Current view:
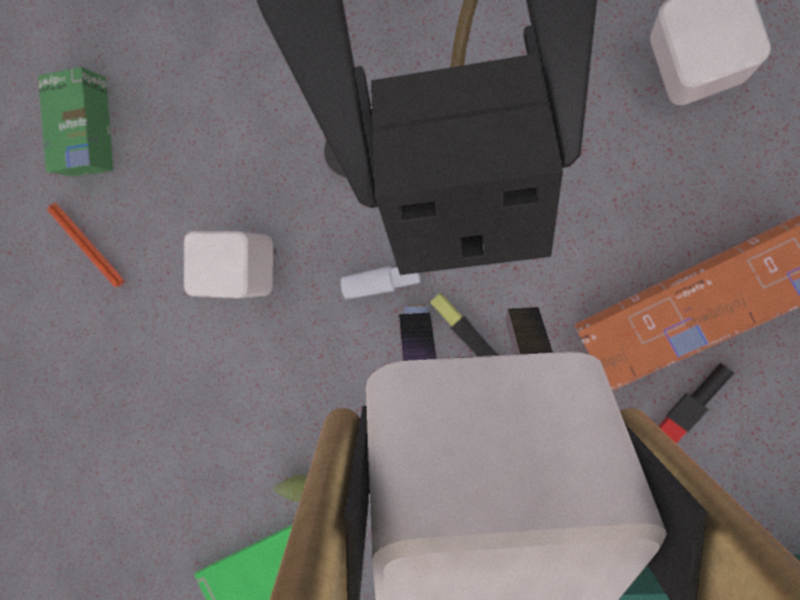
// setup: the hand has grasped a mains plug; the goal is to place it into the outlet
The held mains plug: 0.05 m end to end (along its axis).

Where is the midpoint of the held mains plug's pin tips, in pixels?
[464, 345]
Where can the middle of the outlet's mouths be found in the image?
[471, 230]
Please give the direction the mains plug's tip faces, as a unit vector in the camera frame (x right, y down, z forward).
[-0.07, -0.72, 0.69]
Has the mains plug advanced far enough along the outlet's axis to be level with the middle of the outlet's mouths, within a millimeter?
no
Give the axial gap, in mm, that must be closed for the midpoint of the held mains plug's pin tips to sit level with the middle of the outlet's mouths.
26 mm
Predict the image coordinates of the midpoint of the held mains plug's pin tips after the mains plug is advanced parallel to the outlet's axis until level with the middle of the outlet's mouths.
[453, 243]
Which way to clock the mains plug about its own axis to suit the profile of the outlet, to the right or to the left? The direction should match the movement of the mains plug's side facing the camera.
left
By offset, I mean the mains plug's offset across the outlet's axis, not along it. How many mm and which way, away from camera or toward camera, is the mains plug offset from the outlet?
5 mm away from the camera.
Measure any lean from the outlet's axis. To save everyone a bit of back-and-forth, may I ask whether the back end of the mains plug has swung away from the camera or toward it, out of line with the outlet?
Toward
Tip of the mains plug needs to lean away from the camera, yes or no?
No
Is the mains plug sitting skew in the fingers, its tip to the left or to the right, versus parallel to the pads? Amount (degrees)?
left, 3.9°
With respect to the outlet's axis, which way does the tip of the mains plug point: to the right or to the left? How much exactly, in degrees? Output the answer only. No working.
left, 3.7°
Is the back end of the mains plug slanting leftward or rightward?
It slants rightward.
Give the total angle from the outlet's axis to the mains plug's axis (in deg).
16.3°
